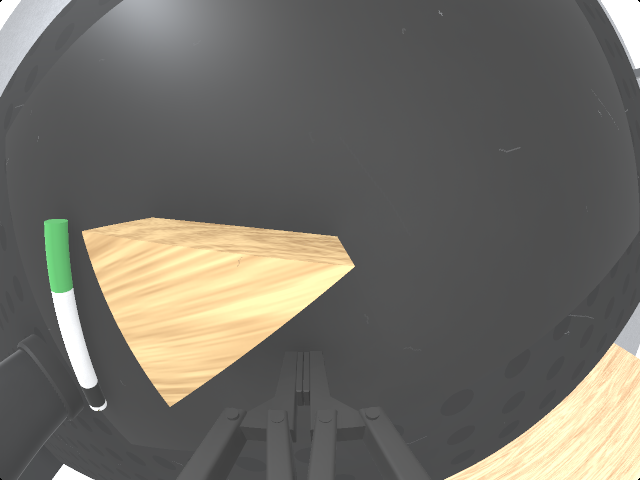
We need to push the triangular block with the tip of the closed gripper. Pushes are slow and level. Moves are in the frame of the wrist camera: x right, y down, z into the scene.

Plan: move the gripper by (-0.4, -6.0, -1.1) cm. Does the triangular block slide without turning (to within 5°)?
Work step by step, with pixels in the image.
The push goes from (304, 359) to (289, 218).
In the image, it goes mostly up.
The center of mass is at (202, 290). Projected to the push's height, it's at (218, 275).
The push's line passes right of the center of mass.
Pushing up, right of the center of mass, turns it counterclockwise.
Answer: No
